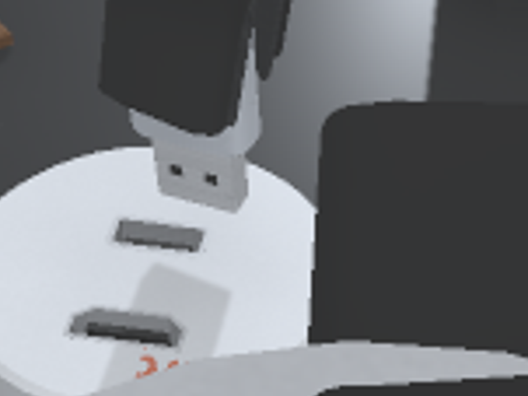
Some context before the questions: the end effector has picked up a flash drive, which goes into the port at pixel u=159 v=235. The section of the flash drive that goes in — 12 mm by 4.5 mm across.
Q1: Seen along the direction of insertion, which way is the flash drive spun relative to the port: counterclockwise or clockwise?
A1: It's spun clockwise.

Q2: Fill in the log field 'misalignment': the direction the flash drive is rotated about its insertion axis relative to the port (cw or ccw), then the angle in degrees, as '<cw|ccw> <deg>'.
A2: cw 13

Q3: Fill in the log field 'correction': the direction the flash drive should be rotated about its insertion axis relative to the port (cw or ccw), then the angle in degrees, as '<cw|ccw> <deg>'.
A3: ccw 13

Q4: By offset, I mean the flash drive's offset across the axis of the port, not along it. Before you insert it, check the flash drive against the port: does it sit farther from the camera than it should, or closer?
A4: Farther

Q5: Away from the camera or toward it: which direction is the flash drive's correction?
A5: Toward the camera.

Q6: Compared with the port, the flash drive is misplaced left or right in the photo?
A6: Right
